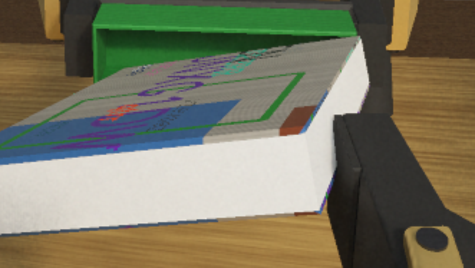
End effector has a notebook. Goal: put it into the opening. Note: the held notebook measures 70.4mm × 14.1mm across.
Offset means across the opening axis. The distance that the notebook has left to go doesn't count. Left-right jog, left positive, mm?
5.8 mm
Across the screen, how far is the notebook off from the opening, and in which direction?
5.8 mm to the right
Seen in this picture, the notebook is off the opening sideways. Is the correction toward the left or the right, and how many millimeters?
Toward the left, 5.8 mm
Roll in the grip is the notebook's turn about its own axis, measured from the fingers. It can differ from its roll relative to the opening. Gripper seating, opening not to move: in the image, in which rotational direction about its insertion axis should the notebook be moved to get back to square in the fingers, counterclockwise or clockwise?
Clockwise
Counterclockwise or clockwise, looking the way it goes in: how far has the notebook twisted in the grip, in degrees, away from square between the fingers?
counterclockwise, 10.9 degrees
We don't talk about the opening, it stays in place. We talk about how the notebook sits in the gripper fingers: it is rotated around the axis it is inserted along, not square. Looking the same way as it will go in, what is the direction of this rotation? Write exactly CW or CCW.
CCW
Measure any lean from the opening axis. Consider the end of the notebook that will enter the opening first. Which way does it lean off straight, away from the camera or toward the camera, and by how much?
Away from the camera, 13.6°
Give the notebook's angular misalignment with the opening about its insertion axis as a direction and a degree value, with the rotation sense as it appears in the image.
anticlockwise 13.8 deg
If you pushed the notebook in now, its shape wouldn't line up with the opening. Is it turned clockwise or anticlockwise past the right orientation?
It's turned anticlockwise past it.
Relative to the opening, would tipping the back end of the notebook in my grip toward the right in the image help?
Yes
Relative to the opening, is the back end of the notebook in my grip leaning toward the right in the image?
No
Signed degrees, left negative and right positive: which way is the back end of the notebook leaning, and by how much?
-14.3°
